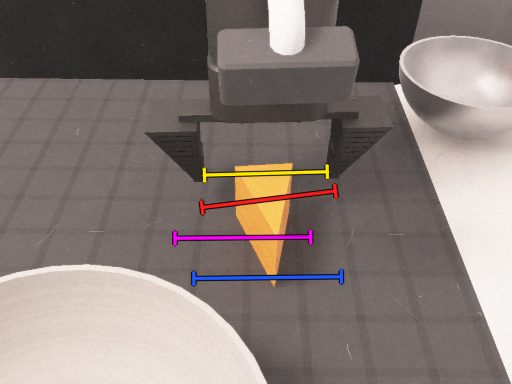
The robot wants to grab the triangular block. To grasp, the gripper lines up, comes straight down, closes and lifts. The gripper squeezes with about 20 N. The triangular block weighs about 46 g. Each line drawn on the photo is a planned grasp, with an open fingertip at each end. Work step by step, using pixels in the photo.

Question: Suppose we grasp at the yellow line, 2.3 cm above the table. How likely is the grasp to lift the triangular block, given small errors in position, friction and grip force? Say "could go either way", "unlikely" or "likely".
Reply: Open fingertips: (204, 175) and (327, 171)
Way in: clear.
Between the pads: nothing. They close 0.9 cm to the side of it.
Answer: unlikely
